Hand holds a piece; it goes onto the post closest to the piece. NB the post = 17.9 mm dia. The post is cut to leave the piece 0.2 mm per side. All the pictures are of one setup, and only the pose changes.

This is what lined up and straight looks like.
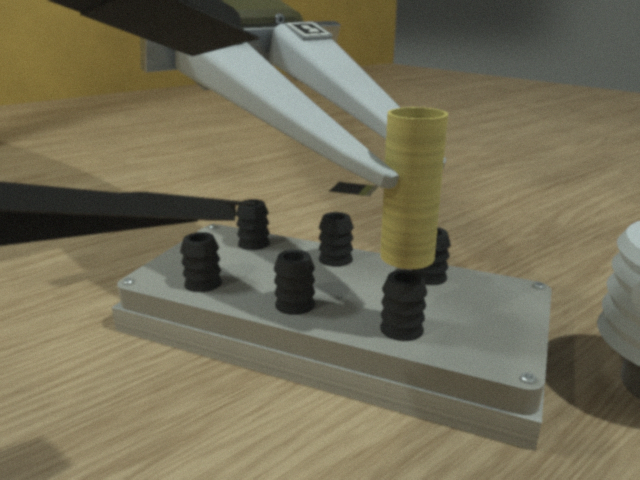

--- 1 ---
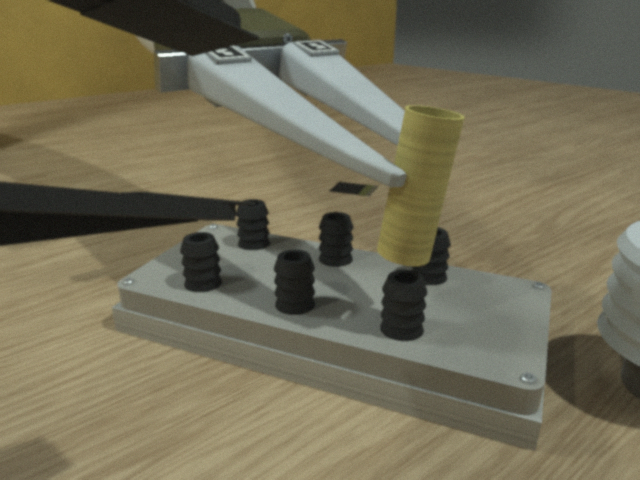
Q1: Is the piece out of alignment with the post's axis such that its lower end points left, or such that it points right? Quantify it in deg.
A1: 8 degrees left

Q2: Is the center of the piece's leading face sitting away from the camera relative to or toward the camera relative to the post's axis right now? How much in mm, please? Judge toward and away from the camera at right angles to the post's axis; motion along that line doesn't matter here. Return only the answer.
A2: 1.5 mm away

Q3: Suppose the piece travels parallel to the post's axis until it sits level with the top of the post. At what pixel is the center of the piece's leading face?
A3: (401, 275)

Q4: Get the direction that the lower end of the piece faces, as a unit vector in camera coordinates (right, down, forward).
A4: [-0.13, 0.90, 0.41]

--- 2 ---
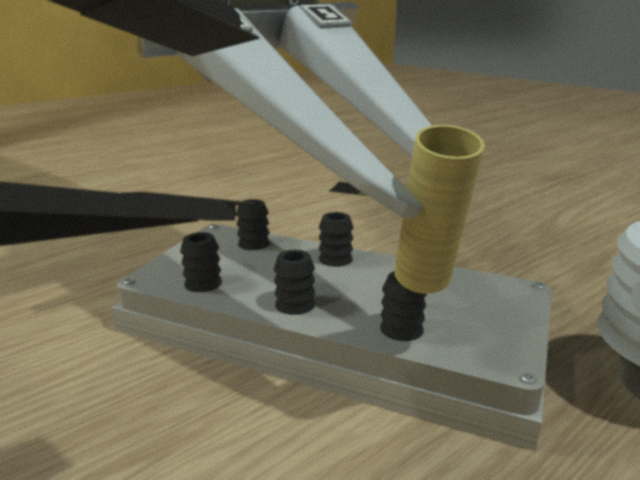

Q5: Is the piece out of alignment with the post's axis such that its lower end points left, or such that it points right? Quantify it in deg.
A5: 5 degrees left

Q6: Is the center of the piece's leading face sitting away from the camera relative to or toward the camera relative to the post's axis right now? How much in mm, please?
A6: 10.3 mm toward

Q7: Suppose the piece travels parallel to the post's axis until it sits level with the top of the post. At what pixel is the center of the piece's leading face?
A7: (420, 292)

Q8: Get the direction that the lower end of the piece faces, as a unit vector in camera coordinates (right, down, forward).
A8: [-0.02, 0.77, 0.64]

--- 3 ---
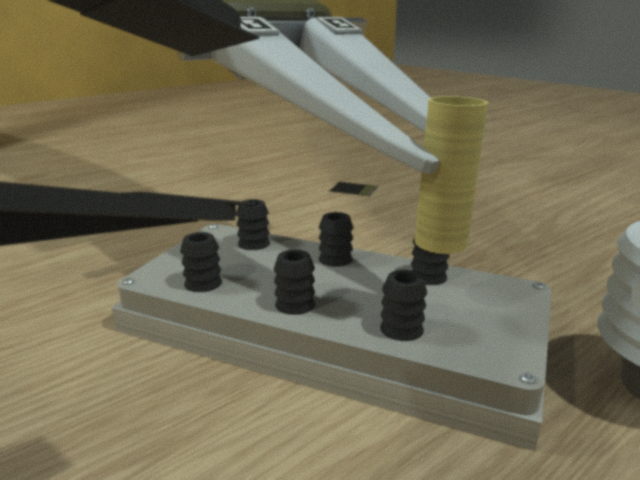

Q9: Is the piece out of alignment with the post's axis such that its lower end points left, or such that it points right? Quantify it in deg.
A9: 1 degree left

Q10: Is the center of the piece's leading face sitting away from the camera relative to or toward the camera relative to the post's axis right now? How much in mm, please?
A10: 9.9 mm away

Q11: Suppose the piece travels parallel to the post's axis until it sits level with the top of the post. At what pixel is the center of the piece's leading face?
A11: (438, 269)

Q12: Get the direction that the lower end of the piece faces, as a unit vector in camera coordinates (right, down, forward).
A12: [-0.02, 0.92, 0.40]

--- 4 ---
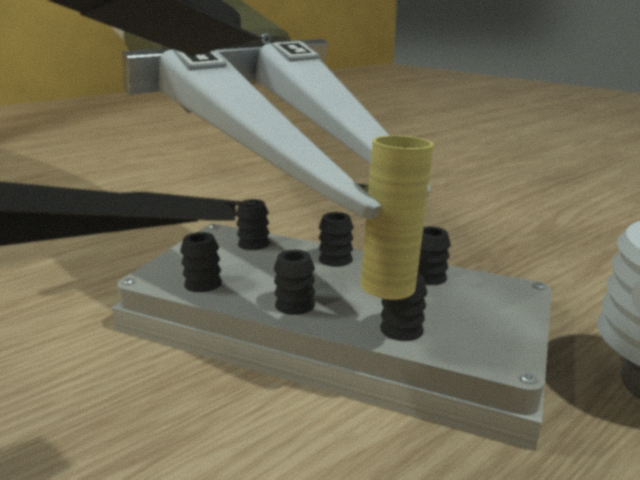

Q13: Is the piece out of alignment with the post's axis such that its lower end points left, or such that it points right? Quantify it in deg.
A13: 2 degrees left

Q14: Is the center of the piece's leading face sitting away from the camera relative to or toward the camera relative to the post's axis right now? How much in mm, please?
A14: 9.2 mm toward

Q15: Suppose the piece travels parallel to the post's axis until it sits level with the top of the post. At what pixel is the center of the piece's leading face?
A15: (387, 288)

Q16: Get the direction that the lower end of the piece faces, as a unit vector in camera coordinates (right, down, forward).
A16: [-0.04, 0.92, 0.38]

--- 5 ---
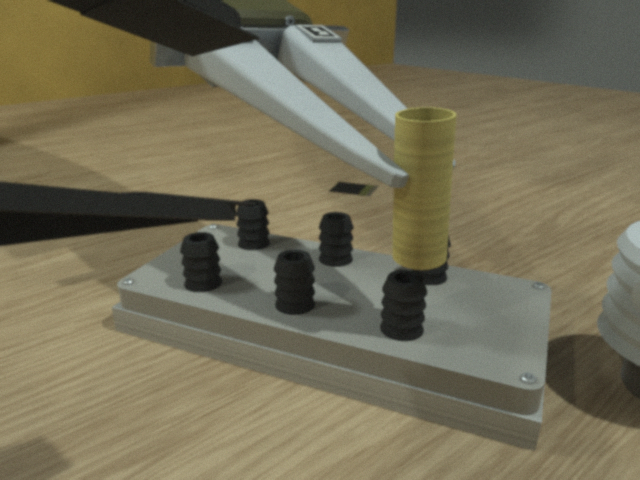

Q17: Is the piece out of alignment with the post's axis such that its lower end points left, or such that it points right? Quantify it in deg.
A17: 2 degrees right

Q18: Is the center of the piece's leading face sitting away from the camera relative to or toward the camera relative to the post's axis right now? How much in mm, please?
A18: 1.1 mm away

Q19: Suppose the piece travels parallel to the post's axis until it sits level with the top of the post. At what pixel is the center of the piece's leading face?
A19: (417, 277)

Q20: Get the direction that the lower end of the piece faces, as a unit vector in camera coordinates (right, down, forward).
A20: [0.04, 0.90, 0.44]

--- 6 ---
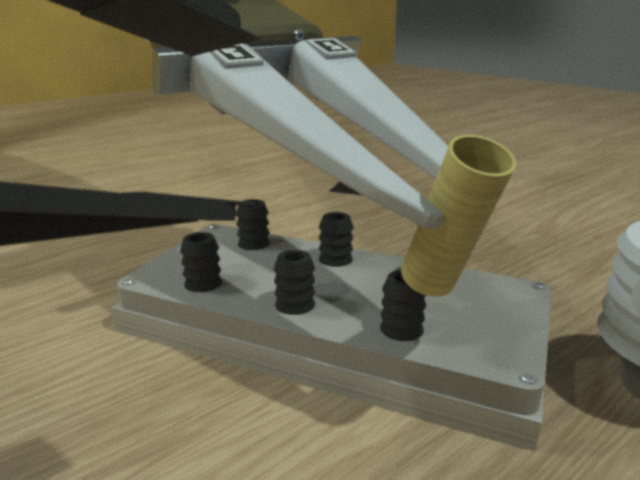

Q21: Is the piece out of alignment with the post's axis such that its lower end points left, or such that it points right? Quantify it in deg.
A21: 13 degrees left

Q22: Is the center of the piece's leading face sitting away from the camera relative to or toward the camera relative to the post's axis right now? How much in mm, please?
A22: 8.2 mm toward

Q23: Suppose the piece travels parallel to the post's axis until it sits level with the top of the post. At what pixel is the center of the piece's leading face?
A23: (426, 290)

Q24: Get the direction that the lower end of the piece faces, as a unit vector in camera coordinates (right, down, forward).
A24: [-0.15, 0.71, 0.69]
